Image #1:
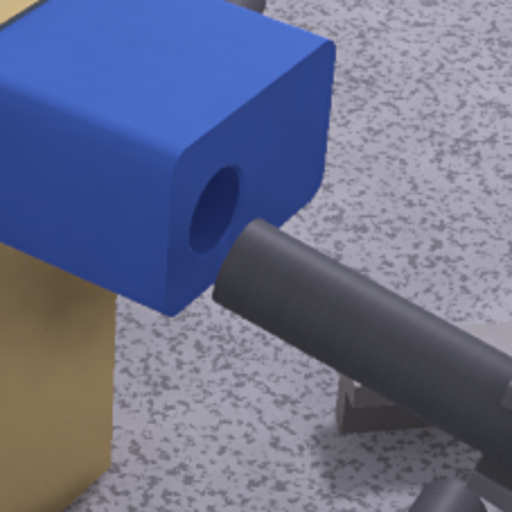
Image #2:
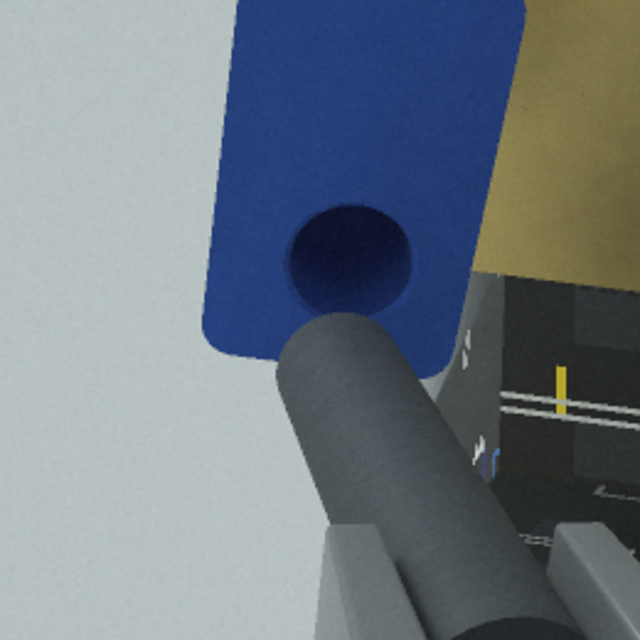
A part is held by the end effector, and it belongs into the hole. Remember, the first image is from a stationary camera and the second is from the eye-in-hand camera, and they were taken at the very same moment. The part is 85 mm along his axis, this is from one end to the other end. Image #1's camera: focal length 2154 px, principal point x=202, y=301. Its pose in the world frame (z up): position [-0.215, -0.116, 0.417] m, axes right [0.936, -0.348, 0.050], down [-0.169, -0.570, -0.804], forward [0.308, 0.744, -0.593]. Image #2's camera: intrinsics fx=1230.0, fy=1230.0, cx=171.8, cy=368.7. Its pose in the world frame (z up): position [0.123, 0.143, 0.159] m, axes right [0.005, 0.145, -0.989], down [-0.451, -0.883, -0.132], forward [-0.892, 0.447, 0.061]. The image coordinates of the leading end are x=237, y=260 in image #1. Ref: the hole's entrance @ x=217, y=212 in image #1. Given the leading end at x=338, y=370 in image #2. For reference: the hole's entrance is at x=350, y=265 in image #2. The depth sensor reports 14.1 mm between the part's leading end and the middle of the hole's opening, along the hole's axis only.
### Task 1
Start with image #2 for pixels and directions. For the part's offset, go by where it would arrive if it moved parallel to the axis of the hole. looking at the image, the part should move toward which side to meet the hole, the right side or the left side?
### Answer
the right side
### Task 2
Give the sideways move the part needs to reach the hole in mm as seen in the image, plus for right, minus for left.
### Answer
+2.5 mm
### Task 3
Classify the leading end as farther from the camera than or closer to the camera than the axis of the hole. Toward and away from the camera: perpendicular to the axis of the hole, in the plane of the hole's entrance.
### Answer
Farther
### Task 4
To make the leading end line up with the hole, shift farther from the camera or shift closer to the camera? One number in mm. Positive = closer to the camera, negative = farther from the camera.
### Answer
13.2
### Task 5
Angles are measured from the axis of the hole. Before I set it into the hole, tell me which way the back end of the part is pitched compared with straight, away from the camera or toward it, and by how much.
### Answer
Toward the camera by 2°
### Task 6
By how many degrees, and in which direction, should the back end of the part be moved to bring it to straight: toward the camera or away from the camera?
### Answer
2°, away from the camera
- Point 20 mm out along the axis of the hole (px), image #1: x=292, y=243
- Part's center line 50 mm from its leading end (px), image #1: x=435, y=370
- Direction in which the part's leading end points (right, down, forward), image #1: [-0.84, -0.47, 0.25]
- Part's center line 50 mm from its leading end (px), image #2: x=416, y=525
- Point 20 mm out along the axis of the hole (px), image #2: x=352, y=312
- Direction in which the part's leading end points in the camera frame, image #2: [-0.08, -0.40, 0.91]
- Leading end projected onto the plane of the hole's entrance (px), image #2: x=337, y=334
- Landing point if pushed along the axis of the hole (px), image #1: x=184, y=238
